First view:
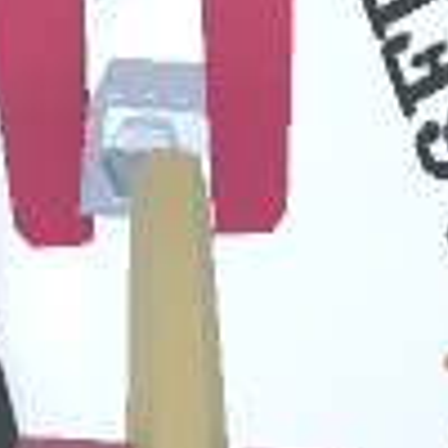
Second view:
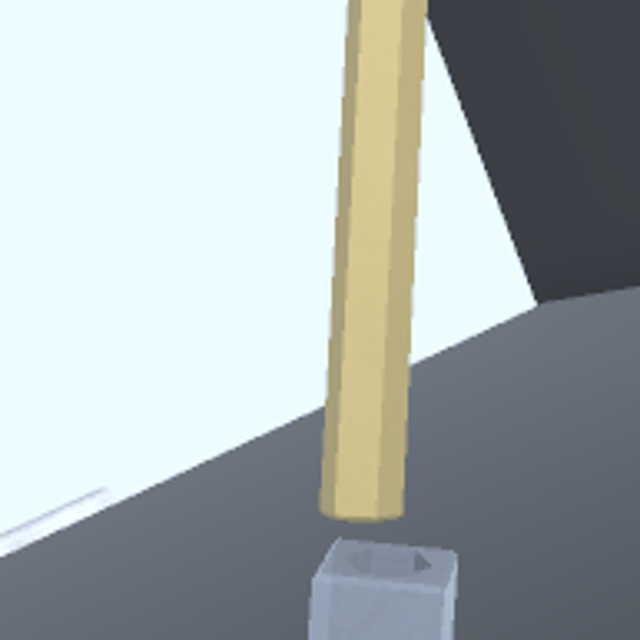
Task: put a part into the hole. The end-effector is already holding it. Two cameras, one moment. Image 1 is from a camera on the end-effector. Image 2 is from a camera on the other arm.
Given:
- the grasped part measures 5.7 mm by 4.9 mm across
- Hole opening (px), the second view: (387, 561)
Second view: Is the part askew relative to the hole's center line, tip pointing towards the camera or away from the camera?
Towards
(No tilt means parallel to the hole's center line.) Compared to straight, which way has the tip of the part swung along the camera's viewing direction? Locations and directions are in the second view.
Toward the camera
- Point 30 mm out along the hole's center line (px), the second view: (420, 119)
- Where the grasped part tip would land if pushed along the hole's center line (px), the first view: (170, 174)
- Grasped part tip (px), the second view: (360, 517)
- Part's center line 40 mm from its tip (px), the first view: (176, 417)
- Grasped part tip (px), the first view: (169, 179)
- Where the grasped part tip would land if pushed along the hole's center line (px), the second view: (357, 555)
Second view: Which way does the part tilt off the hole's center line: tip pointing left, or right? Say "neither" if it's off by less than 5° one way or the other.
neither
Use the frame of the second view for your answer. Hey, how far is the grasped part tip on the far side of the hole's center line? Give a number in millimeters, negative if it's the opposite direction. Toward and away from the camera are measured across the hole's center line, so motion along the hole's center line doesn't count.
0.9
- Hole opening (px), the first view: (141, 164)
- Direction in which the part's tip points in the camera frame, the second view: [-0.04, 0.99, -0.14]
